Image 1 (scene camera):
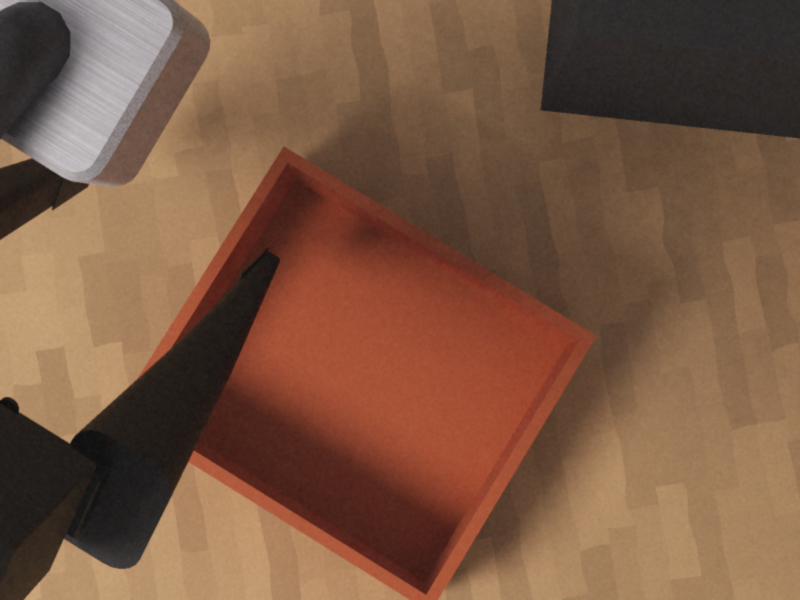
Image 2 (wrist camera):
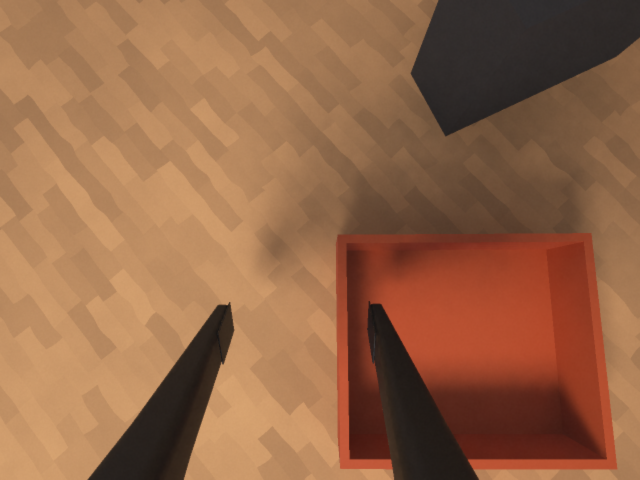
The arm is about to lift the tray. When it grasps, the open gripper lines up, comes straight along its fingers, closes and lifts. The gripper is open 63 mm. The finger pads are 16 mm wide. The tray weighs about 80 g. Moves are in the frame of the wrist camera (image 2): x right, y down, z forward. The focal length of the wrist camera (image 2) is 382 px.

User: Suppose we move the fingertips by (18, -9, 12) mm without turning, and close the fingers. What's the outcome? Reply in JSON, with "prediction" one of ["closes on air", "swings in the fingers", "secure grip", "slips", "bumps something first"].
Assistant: {"prediction": "secure grip"}

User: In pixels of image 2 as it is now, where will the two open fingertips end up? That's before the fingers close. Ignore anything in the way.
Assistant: (273, 292) and (400, 291)

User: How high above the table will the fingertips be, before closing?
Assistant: 21 mm

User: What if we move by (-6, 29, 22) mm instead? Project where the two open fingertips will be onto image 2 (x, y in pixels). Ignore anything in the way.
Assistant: (229, 363) and (350, 363)

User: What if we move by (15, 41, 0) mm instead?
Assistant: (264, 403) and (400, 402)

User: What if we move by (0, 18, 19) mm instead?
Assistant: (240, 343) and (363, 342)
